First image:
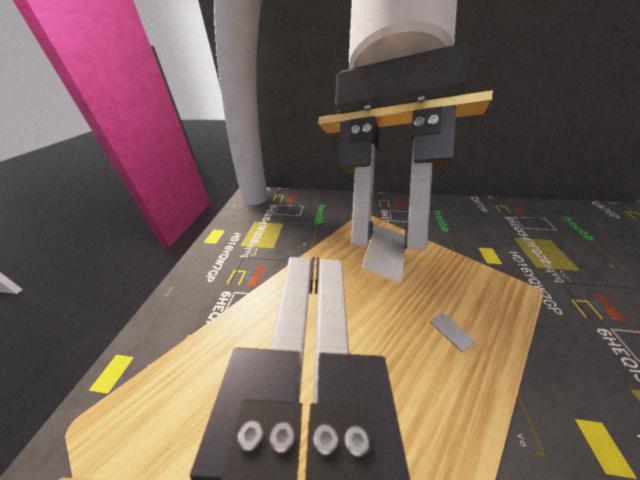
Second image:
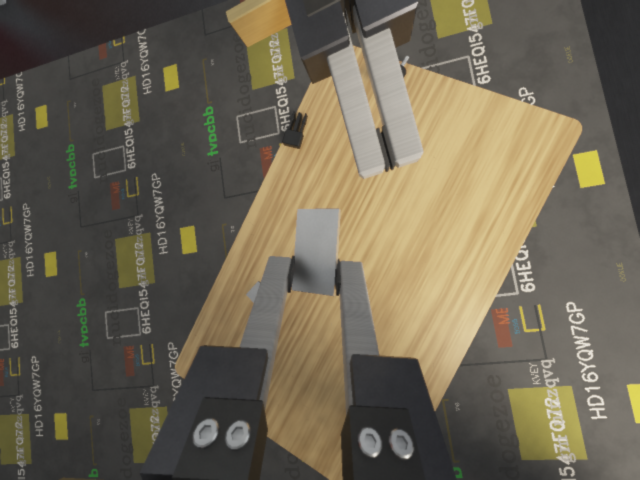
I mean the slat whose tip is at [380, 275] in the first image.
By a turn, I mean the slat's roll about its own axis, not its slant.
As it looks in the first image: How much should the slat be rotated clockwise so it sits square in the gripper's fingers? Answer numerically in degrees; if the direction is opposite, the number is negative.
-22.6
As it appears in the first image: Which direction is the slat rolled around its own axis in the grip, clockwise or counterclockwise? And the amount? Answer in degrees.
Clockwise, 22.6 deg
